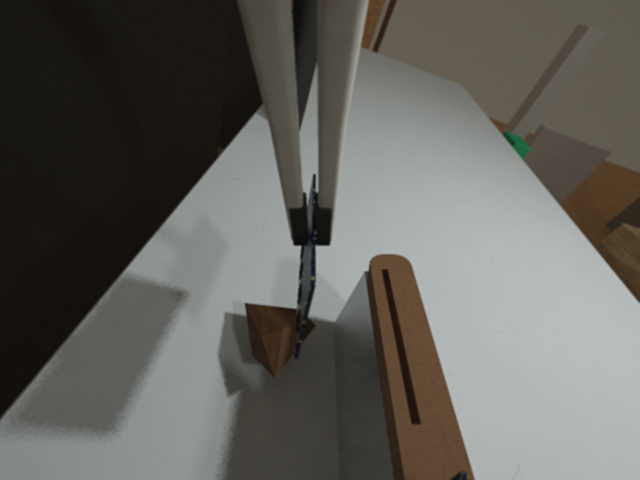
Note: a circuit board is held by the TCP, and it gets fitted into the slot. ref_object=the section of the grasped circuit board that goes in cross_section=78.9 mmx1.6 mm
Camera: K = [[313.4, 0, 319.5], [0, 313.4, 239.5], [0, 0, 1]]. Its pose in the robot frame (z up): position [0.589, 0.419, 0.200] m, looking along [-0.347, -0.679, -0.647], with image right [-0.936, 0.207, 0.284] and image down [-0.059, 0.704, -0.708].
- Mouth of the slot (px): (397, 331)
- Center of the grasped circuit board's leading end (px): (300, 285)
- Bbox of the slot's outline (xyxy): [381, 268, 421, 424]
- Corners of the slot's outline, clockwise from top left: (381, 268), (387, 268), (421, 424), (411, 424)
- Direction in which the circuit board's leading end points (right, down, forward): [-0.18, 0.78, 0.59]
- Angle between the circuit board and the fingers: 20°
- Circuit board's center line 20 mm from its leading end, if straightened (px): (298, 256)
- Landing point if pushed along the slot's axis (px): (301, 303)
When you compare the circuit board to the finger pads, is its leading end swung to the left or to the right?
Left
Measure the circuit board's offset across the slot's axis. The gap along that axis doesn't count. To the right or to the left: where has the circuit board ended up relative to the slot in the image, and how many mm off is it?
To the left, 48.9 mm
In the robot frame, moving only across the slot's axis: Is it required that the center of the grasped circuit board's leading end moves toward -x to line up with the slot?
Yes
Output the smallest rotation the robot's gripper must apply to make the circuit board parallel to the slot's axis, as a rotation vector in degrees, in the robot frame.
[-3, 11, 1]
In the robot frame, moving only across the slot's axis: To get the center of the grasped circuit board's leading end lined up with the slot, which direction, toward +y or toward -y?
+y
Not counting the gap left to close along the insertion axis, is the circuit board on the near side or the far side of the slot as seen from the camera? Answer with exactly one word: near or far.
far
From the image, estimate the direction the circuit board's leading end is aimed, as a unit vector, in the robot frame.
[-0.08, 0.11, -0.99]
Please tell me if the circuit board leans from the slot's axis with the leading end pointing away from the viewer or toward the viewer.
Toward
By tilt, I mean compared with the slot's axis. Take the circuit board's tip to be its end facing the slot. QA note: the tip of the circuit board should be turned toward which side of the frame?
Right
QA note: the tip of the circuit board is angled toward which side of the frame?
Left
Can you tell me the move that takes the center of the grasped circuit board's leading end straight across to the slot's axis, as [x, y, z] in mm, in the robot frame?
[-40.5, 25.5, 13.3]
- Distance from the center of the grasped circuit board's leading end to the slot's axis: 49.7 mm
